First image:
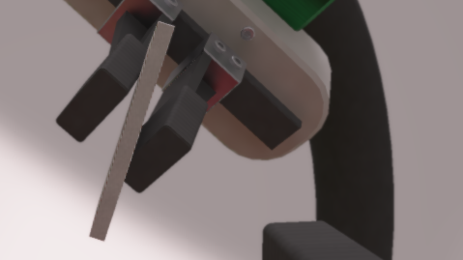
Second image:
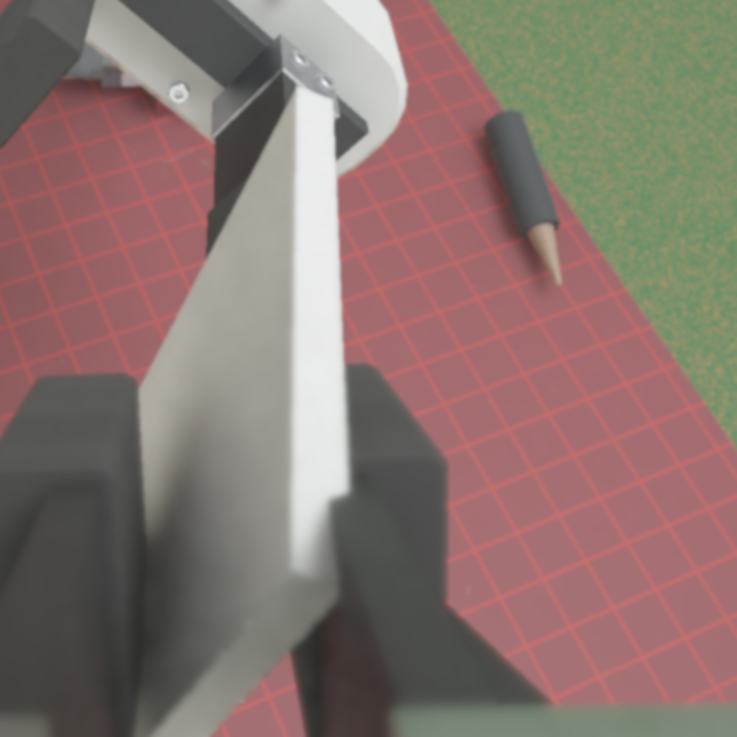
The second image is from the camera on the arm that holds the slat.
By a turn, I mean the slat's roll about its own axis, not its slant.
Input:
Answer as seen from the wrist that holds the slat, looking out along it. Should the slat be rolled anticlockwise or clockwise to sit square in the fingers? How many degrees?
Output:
23° anticlockwise
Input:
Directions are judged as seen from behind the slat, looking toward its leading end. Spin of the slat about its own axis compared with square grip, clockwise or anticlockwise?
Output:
clockwise
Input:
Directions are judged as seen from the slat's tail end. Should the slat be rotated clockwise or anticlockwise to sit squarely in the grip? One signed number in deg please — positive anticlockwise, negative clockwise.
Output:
23
